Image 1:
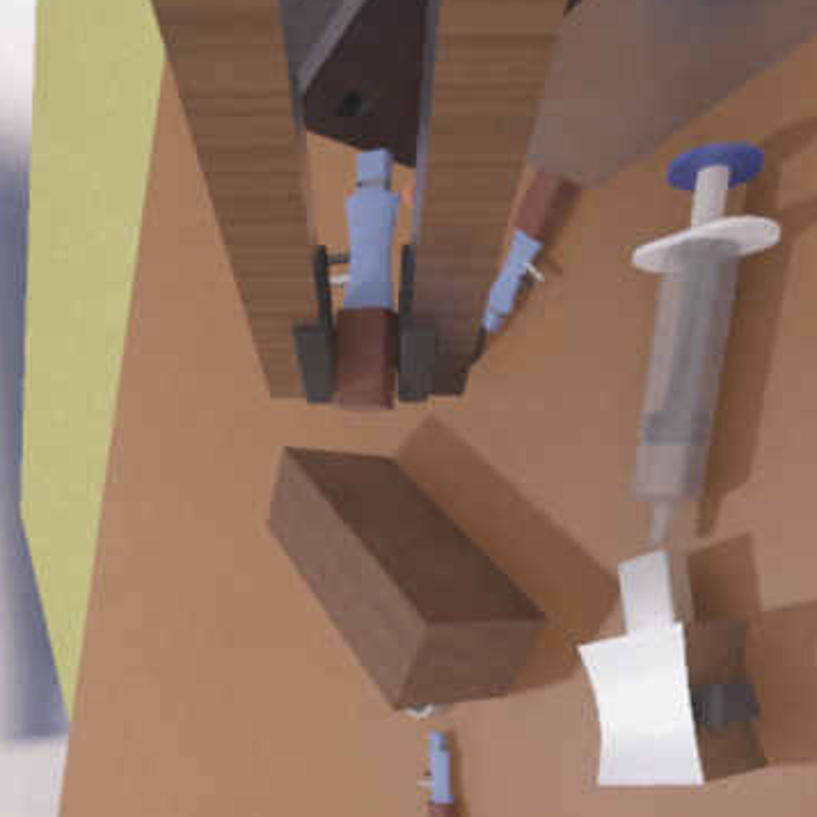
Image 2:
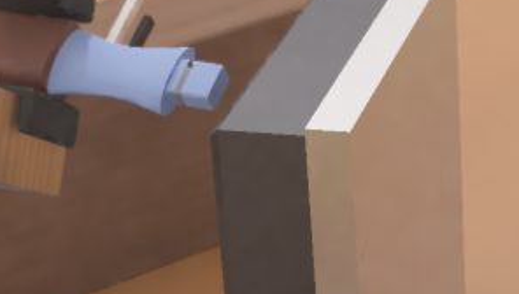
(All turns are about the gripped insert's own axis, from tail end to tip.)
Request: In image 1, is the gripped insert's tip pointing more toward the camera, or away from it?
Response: away
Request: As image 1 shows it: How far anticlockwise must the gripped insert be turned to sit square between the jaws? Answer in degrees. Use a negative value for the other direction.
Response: -27
